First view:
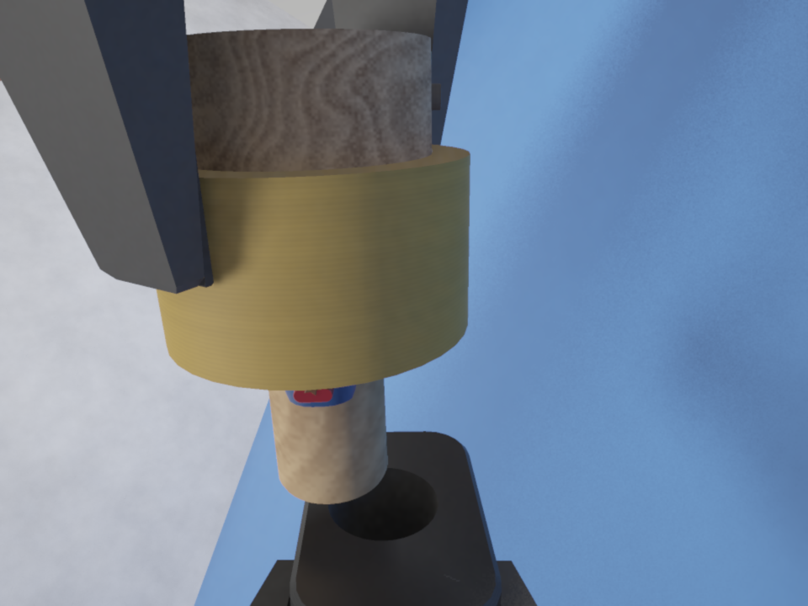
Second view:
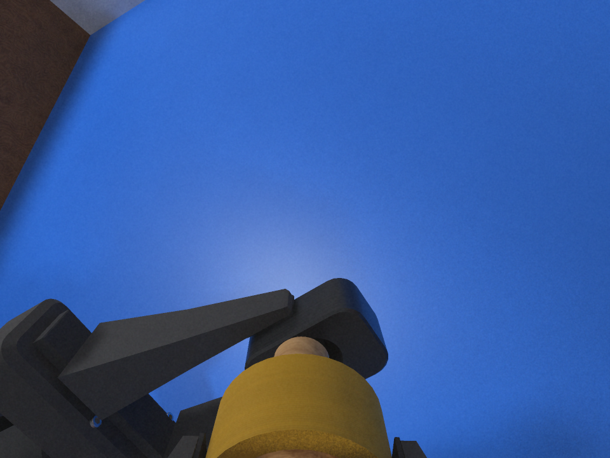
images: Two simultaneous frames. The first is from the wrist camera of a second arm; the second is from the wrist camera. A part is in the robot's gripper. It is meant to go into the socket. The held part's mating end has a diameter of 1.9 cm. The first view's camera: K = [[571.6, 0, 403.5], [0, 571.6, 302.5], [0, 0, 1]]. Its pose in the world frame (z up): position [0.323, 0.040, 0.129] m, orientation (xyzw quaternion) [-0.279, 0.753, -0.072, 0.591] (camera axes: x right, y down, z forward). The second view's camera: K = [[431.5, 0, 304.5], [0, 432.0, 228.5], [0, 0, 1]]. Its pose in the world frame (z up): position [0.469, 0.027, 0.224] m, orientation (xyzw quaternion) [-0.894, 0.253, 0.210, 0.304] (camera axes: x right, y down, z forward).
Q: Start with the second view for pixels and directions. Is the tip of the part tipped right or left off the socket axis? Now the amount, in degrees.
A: right, 1°
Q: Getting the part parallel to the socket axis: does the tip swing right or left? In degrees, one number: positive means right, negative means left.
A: -1
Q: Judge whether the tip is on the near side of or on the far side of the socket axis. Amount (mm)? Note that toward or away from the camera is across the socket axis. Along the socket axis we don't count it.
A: near side, 7.1 mm
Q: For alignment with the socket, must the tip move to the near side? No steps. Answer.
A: no
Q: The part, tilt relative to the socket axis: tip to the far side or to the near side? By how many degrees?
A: far side, 2°
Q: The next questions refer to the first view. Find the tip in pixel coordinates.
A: (333, 469)
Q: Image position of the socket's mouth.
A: (383, 501)
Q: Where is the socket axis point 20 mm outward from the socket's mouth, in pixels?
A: (383, 404)
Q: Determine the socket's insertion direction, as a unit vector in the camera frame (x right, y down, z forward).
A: [-0.01, 0.94, 0.34]
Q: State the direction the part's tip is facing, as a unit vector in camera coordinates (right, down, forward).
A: [0.03, 0.94, 0.34]
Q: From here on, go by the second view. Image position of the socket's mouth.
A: (316, 360)
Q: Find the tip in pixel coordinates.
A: (301, 359)
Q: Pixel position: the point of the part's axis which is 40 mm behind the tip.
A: (299, 457)
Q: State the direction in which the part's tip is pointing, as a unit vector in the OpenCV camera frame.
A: [0.01, -0.35, 0.94]
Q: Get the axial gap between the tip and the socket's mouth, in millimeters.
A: 7.5 mm
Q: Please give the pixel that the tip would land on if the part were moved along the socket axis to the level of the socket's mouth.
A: (301, 345)
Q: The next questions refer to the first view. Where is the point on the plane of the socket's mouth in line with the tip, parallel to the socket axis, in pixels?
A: (335, 504)
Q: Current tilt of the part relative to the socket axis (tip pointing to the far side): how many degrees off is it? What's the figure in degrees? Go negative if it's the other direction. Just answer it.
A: 0
